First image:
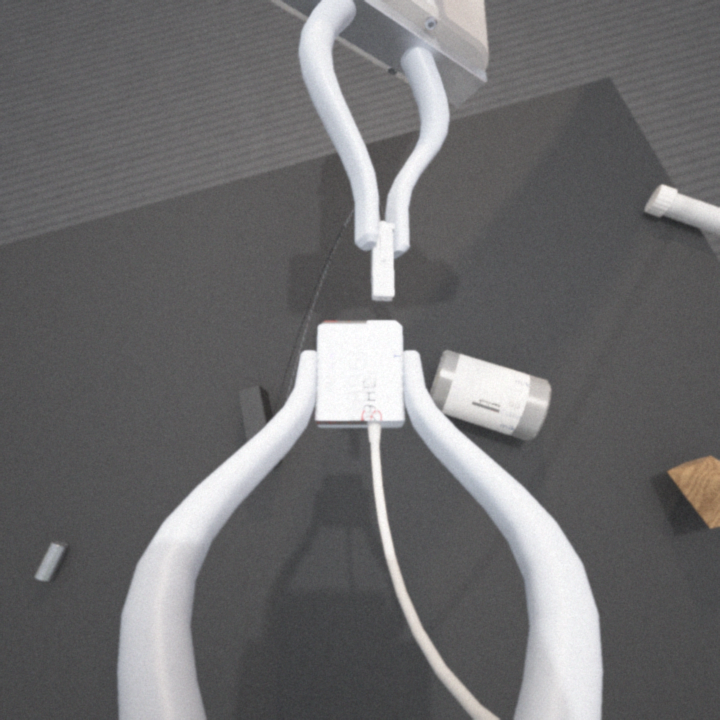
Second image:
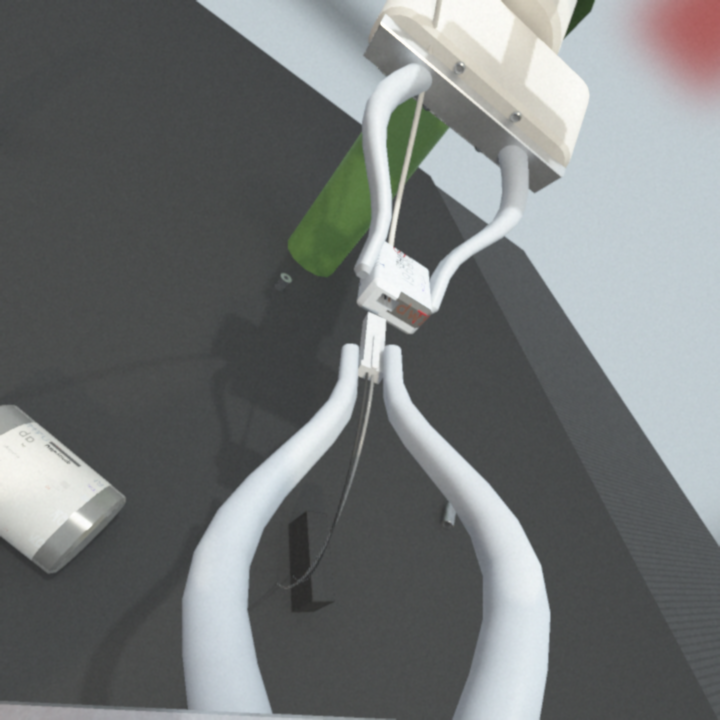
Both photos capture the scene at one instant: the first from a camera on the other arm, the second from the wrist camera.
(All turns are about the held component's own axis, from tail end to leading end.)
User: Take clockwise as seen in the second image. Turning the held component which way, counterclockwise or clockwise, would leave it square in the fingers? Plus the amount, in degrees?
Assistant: counterclockwise, 25°
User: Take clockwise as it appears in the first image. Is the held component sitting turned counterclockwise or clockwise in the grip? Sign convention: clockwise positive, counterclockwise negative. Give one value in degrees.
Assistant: -25
